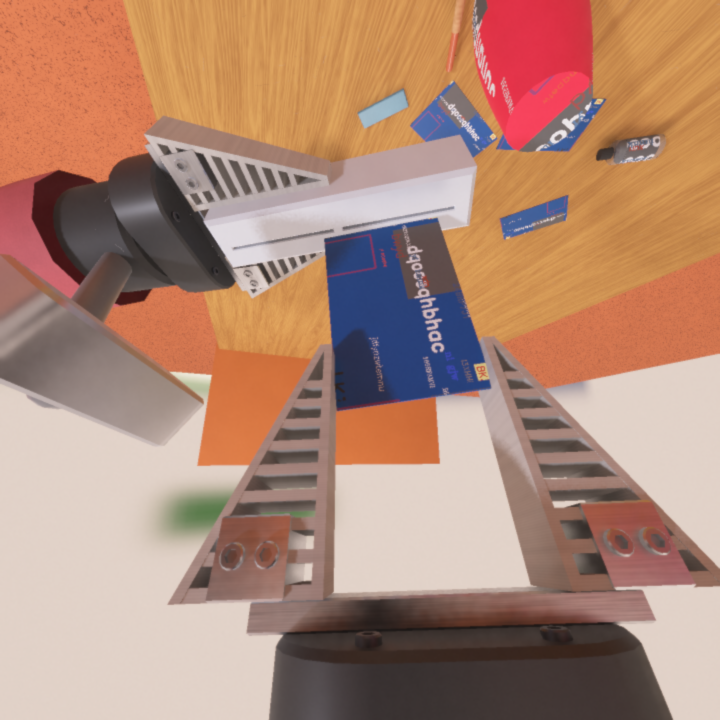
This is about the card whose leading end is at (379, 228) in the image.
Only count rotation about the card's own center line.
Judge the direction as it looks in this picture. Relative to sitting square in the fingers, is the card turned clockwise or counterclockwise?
counterclockwise
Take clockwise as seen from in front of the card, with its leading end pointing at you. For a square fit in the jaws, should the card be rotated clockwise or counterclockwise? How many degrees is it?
counterclockwise, 6°
